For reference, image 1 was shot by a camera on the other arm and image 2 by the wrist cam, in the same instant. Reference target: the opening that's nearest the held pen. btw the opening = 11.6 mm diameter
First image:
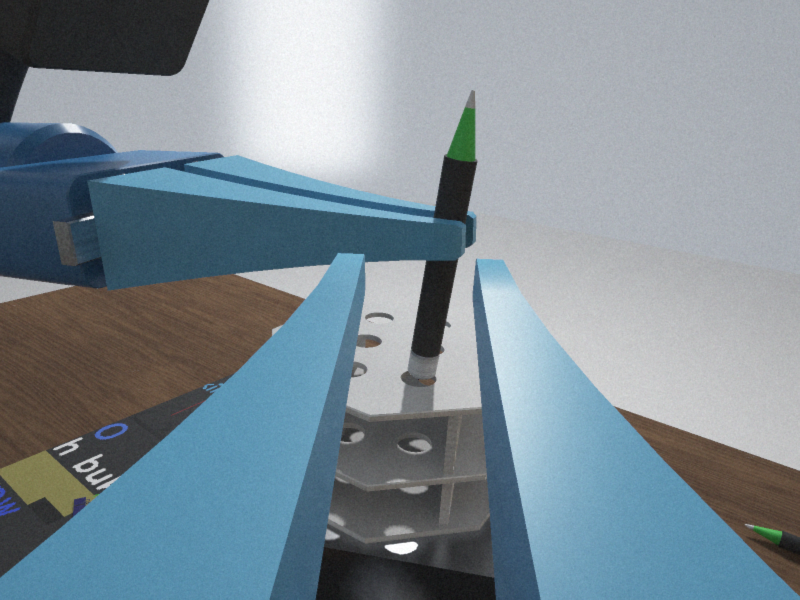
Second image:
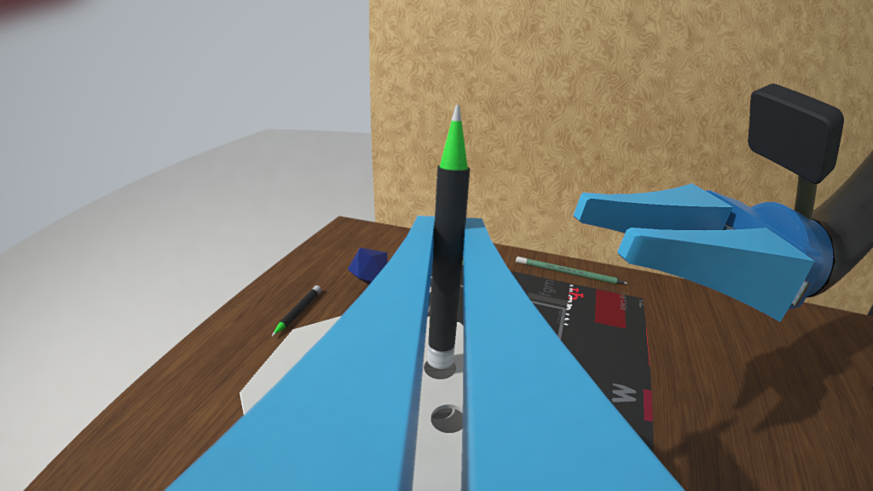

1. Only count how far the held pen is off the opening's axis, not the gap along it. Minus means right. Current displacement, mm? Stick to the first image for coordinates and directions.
-0.7 mm
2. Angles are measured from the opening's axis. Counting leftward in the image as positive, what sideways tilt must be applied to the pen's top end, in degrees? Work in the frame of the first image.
6°
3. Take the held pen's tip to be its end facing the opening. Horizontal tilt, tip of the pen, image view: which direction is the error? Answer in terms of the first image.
Left
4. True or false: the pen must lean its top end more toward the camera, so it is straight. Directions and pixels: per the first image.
False
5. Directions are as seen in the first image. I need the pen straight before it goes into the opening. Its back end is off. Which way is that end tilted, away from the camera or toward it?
Toward the camera.
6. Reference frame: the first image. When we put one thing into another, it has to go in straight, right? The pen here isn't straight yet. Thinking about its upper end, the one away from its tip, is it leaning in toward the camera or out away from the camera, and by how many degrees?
In toward the camera, 3 degrees.
